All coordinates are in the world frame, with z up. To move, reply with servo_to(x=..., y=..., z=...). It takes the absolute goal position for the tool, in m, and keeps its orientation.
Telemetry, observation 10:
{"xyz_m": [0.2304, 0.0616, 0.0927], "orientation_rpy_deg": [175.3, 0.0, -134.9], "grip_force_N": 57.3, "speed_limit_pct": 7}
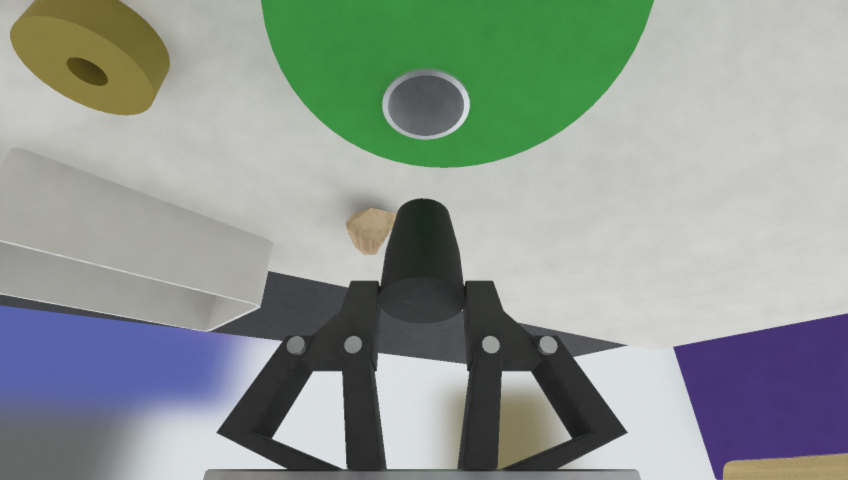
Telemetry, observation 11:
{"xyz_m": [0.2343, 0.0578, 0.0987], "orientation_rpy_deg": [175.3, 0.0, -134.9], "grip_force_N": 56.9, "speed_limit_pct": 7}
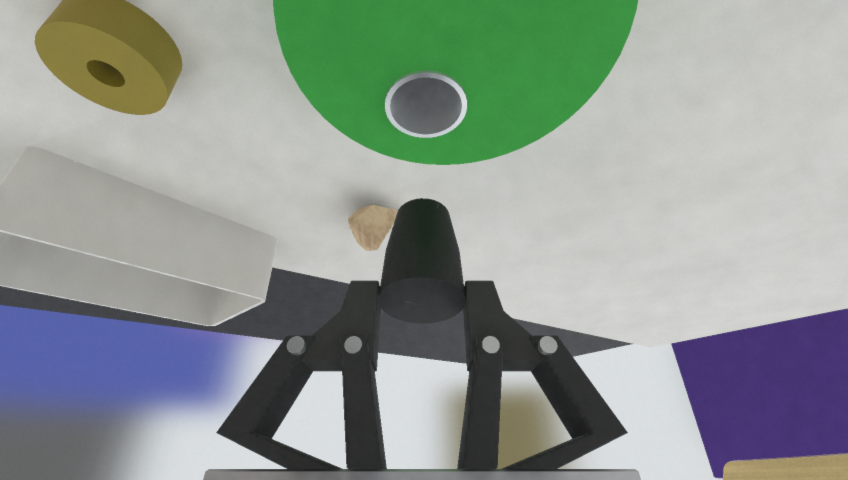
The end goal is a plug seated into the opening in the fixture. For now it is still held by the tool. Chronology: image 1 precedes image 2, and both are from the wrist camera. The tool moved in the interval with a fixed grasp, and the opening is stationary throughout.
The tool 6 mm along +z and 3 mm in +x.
servo_to(x=0.2373, y=0.0578, z=0.1047)

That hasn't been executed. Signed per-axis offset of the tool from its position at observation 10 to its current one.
[0.0039, -0.0038, 0.0060]
